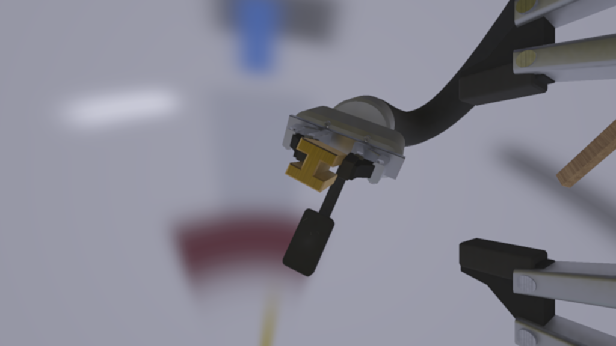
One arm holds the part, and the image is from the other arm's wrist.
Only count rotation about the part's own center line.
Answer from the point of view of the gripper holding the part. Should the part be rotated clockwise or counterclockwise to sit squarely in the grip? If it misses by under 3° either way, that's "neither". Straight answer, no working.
Clockwise
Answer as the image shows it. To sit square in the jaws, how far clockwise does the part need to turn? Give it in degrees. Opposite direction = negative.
-5
